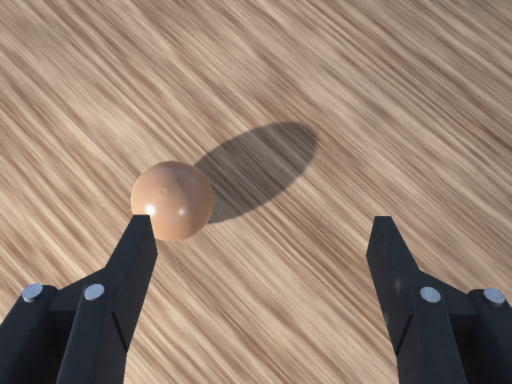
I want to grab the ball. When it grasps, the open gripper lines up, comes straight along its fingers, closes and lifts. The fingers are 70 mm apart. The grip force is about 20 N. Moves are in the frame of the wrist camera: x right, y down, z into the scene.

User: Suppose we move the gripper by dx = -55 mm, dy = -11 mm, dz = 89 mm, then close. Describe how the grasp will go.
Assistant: It slips out of the fingers as they lift.

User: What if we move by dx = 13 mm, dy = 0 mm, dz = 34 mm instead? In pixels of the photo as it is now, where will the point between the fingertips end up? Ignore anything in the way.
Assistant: (292, 226)

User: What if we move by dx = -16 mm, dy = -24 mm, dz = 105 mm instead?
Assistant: (232, 175)

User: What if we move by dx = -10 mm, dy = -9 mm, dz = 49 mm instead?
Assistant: (236, 204)

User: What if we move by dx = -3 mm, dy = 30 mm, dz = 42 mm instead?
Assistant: (252, 293)
